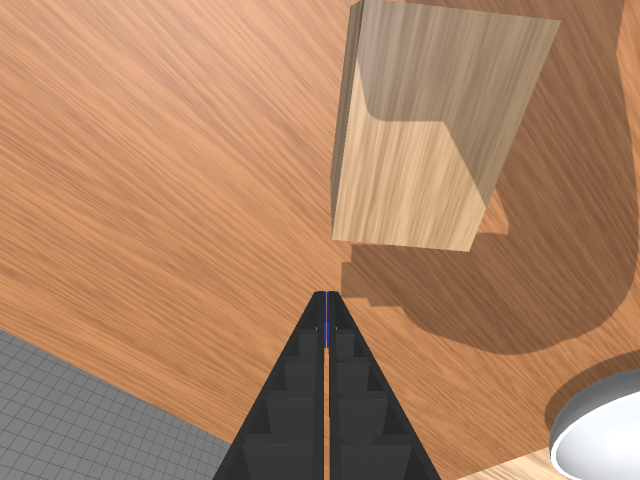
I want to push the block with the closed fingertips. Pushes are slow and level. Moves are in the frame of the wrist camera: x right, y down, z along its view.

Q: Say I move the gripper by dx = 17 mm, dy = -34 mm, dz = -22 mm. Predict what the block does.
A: It slides along with almost no turn.

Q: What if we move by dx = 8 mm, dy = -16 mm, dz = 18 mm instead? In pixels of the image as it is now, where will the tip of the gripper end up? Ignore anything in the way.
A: (344, 260)

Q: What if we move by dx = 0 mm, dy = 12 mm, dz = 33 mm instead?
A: (325, 315)

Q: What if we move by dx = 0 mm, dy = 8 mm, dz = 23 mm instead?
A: (325, 311)

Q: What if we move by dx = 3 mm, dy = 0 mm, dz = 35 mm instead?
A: (331, 290)

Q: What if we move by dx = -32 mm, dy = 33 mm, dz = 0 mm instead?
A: (244, 388)

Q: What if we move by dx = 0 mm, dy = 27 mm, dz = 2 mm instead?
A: (326, 371)
